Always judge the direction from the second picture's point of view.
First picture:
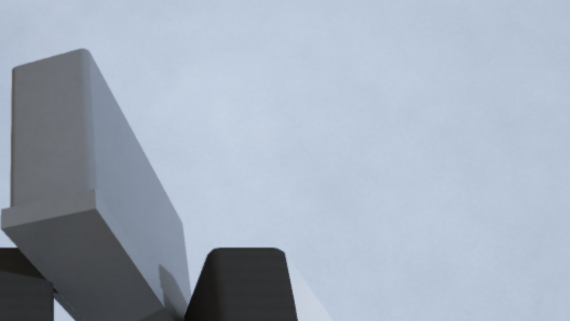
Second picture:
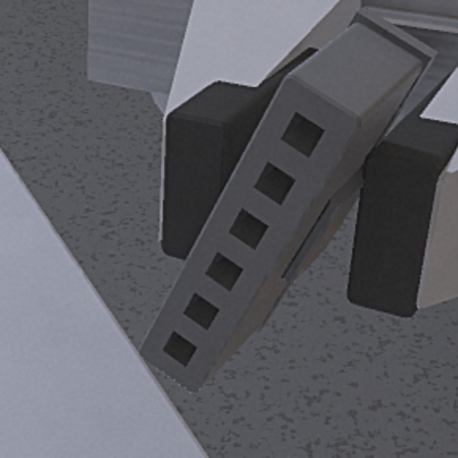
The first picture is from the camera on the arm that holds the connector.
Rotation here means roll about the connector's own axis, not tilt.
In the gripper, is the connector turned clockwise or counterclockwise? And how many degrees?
23 deg clockwise
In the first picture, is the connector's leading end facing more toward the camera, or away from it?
away
